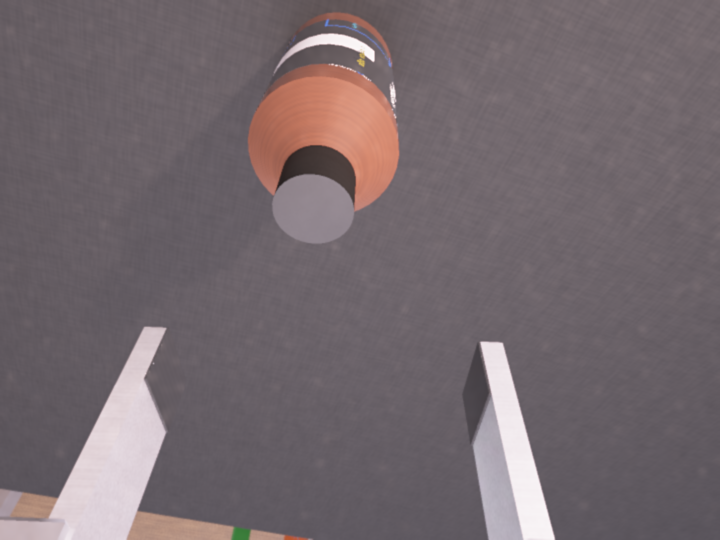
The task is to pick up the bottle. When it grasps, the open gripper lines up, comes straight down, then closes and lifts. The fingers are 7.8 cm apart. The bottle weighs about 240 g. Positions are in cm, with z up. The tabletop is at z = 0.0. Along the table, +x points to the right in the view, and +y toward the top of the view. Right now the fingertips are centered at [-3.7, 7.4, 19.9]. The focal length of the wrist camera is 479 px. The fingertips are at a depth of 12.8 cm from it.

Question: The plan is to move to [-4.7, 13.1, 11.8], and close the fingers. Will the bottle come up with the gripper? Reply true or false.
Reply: false

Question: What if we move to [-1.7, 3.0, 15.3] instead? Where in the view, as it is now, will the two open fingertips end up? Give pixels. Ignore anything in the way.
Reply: [291, 339] and [486, 347]

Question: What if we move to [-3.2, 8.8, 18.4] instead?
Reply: [202, 281] and [488, 294]

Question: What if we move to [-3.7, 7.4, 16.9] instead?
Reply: [210, 282] and [457, 293]

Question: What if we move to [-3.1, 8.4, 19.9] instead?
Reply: [195, 330] and [502, 343]
